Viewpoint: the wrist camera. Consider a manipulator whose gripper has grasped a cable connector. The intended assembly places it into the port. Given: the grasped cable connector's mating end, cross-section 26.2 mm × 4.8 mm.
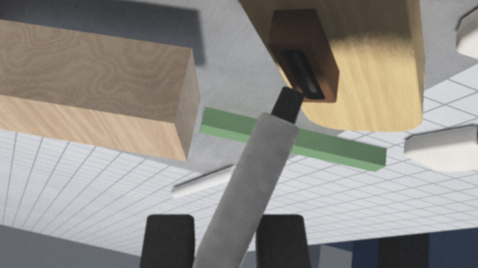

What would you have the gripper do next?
Tilt the cable connector's tail end 15° right and 6° toward the camera, pivoting on its leading end. Roll it 20° counterclockwise, as seen from its tail end. Shift the cable connector 2.4 mm right and 6.5 mm away from the camera. Then guide it straight in.
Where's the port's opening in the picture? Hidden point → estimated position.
(304, 76)
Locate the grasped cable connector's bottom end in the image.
(290, 105)
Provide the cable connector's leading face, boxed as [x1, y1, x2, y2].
[277, 84, 305, 123]
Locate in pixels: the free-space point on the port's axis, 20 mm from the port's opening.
(293, 156)
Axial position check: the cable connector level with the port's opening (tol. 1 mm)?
No
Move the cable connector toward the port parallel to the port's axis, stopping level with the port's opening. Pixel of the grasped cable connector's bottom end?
(296, 63)
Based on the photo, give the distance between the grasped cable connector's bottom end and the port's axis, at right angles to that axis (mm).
6.9 mm
